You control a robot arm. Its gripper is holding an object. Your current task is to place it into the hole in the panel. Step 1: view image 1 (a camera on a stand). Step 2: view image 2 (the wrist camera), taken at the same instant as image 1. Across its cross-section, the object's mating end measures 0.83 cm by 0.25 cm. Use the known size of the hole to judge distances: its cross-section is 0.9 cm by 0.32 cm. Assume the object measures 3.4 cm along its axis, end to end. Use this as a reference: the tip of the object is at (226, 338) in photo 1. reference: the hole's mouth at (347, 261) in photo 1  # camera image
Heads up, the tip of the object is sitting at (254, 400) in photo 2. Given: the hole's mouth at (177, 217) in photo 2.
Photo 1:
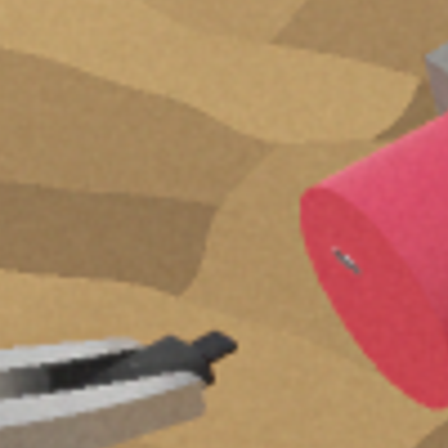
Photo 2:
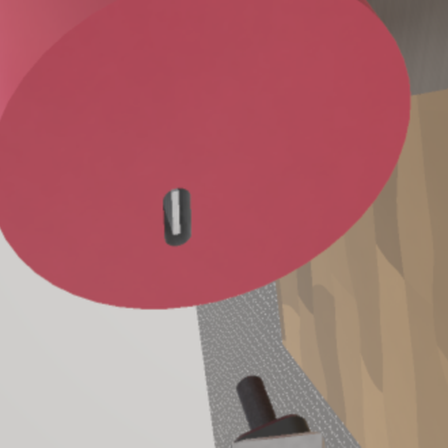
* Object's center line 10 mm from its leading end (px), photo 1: (179, 365)
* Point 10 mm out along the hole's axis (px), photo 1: (301, 287)
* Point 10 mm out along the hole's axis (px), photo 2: (200, 280)
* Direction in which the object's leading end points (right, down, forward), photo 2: [-0.38, -0.57, 0.73]
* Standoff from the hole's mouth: 27.3 mm
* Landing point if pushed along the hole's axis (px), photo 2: (183, 206)
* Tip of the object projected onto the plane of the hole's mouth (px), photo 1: (352, 268)

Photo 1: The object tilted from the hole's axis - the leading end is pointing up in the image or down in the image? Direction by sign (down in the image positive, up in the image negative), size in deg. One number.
0

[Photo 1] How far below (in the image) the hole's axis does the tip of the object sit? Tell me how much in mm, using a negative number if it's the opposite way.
1.5

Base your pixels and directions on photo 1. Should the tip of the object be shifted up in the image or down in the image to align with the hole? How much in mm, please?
1.5 mm up

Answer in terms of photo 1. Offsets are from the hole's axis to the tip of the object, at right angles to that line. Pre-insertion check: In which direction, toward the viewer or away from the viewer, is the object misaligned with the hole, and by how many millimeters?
Toward the viewer, 0.6 mm

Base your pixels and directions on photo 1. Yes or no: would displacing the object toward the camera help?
No

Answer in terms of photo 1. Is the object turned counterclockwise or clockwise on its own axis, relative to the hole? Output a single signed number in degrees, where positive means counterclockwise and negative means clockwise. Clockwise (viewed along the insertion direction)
13

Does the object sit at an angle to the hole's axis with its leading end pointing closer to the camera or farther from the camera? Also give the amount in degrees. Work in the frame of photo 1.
0 degrees

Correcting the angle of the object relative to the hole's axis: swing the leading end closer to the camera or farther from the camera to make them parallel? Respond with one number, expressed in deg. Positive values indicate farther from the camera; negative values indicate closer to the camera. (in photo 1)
0

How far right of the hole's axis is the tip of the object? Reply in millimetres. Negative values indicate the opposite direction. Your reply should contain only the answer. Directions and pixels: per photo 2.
1.0

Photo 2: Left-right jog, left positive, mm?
1.0 mm
